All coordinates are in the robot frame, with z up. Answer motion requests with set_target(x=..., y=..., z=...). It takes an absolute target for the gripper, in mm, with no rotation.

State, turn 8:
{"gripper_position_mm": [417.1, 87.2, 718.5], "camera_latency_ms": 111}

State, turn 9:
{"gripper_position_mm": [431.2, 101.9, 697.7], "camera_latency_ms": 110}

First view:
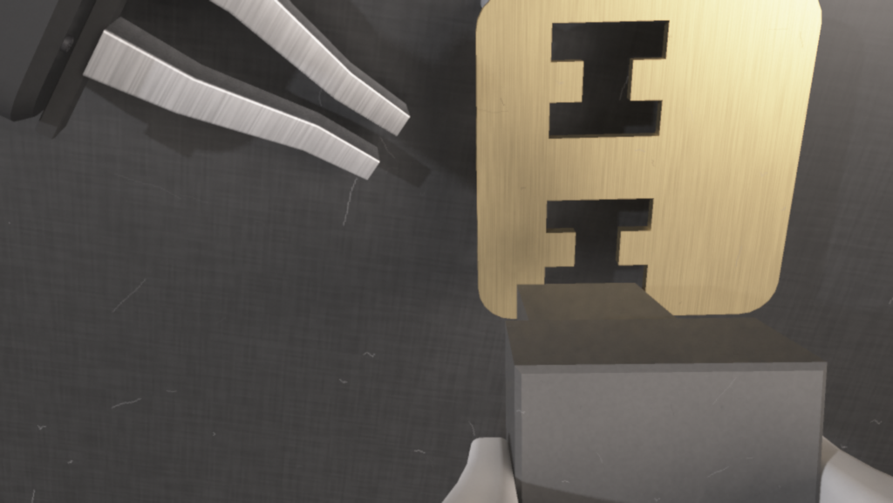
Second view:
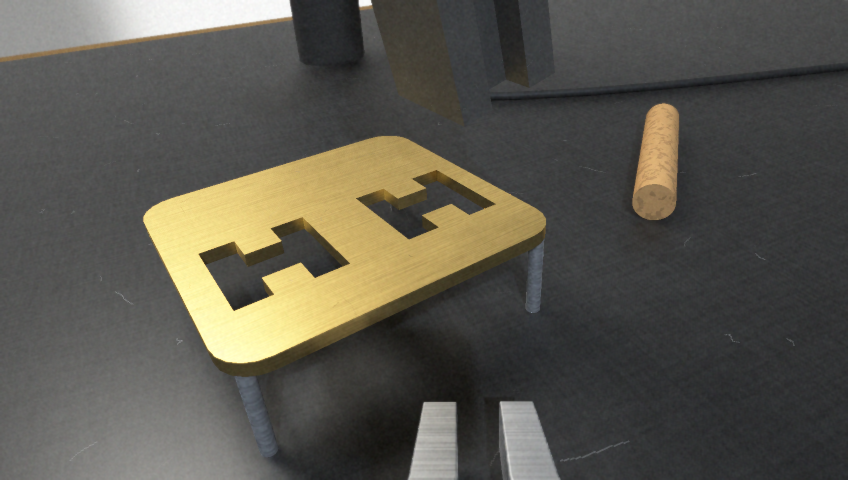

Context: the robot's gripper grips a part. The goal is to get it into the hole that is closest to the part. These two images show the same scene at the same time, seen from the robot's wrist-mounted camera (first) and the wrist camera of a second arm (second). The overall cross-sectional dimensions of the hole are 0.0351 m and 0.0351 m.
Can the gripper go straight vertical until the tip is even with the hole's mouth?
set_target(x=431.2, y=101.9, z=656.2)

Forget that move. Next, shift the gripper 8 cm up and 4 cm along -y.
set_target(x=431.2, y=61.9, z=777.7)
